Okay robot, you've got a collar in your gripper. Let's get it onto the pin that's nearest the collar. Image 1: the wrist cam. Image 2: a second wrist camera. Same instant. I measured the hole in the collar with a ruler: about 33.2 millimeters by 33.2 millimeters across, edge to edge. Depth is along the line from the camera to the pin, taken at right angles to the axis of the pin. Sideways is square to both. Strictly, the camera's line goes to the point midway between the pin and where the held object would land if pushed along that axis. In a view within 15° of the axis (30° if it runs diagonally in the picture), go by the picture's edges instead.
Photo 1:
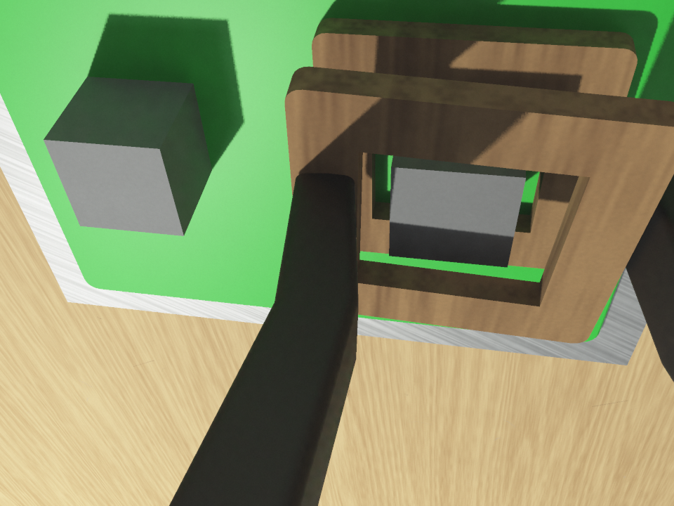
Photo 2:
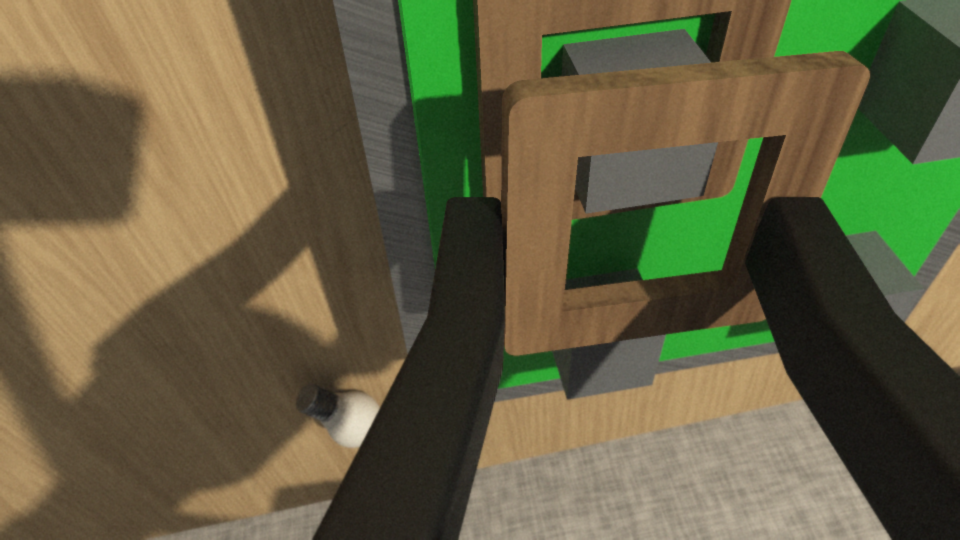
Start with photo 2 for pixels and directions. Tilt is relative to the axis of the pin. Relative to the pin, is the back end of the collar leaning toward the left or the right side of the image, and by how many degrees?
Toward the right side, 2 degrees

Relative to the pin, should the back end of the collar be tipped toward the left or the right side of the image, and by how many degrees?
Toward the left side, 2 degrees

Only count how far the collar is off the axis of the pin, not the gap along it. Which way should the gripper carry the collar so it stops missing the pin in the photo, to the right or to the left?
It should carry it to the right.

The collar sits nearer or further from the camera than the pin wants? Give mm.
Further, 6 mm.

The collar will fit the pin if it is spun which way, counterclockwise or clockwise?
counterclockwise

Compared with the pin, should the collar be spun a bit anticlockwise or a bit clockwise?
anticlockwise

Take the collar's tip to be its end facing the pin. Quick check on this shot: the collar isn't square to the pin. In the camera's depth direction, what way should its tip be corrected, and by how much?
Toward the camera, 4°
